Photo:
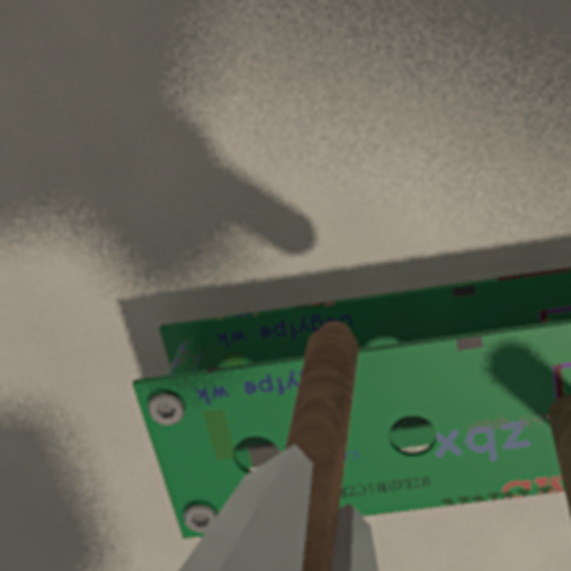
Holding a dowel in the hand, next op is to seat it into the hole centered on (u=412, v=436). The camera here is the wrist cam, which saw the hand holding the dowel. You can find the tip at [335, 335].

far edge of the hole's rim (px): [411, 456]
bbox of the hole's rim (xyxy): [388, 415, 437, 456]
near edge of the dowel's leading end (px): [335, 321]
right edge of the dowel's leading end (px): [350, 336]
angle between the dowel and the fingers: 2°
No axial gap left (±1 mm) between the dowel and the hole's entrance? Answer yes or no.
no
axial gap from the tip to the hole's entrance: 3.7 mm
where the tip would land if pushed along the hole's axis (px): [336, 326]
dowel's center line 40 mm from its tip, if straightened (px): [317, 458]
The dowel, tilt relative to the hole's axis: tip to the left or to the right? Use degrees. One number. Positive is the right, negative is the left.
1
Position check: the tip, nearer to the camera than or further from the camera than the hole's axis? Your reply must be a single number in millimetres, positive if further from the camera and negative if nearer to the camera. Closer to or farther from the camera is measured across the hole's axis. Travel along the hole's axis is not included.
-22.3
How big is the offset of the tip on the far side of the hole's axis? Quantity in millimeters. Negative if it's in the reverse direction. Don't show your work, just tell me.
-22.3
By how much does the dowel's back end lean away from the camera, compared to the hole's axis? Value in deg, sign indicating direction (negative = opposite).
1
